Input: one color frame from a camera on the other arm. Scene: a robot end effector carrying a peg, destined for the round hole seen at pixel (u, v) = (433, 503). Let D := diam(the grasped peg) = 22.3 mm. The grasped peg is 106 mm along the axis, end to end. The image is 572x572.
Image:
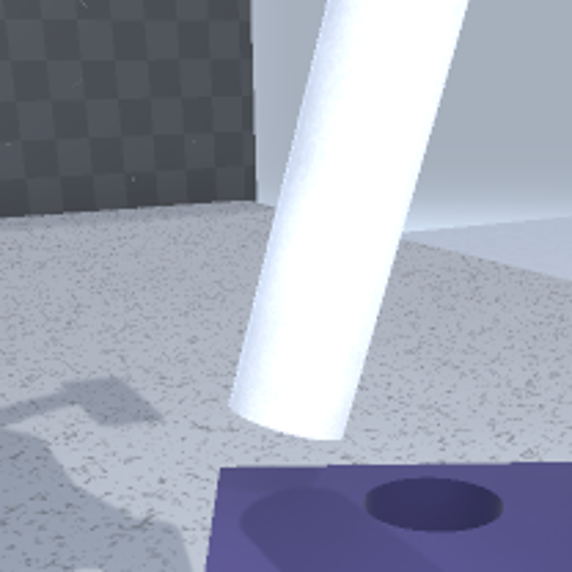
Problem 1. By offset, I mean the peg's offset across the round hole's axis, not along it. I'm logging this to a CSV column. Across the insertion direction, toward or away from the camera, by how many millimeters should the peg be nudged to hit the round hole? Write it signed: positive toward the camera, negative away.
8.4
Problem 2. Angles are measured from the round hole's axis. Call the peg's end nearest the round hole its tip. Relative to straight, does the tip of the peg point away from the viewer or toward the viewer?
toward
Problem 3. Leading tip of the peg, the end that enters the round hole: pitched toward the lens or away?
Toward the lens
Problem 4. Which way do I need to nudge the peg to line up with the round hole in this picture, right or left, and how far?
Right, 27.9 mm
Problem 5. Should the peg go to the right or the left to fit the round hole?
It should go to the right.
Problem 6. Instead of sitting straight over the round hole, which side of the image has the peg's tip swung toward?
Left
